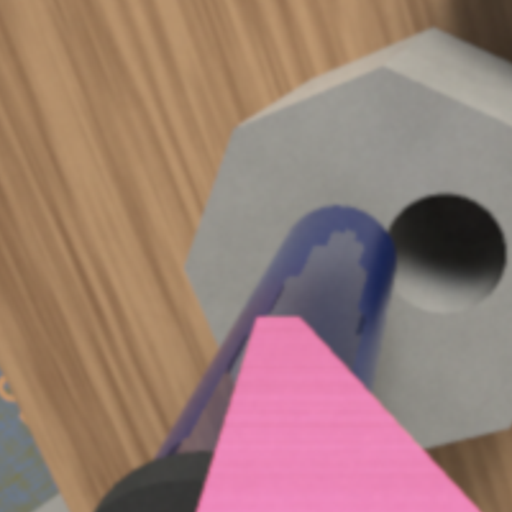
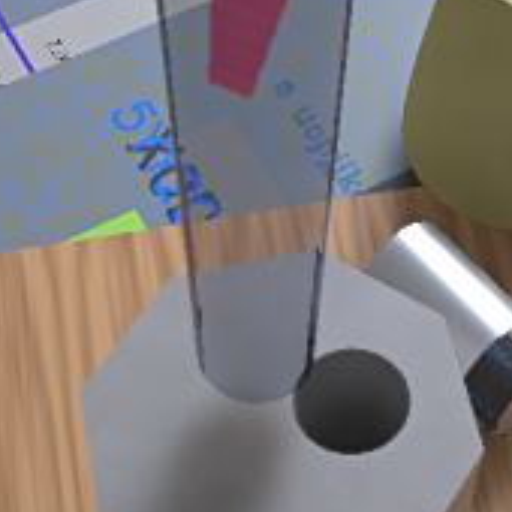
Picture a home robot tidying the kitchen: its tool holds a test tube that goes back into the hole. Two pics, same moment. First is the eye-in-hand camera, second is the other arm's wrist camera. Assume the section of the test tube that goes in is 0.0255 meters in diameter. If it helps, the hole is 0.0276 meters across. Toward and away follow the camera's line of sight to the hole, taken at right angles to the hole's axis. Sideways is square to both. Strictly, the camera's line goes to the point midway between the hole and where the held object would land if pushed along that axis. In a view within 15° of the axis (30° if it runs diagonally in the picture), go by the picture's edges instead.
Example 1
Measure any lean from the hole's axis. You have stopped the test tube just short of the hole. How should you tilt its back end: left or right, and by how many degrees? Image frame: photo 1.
Left, 5°
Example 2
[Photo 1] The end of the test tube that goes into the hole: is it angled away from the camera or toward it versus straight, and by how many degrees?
Away from the camera, 5°
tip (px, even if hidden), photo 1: [338, 263]
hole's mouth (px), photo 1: [443, 254]
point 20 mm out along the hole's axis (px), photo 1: [430, 283]
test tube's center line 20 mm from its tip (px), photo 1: [327, 289]
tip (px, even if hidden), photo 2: [255, 353]
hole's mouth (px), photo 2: [351, 400]
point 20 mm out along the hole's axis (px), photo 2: [348, 357]
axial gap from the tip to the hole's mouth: 14.1 mm
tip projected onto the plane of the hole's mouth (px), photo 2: [263, 384]
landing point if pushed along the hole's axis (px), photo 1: [351, 244]
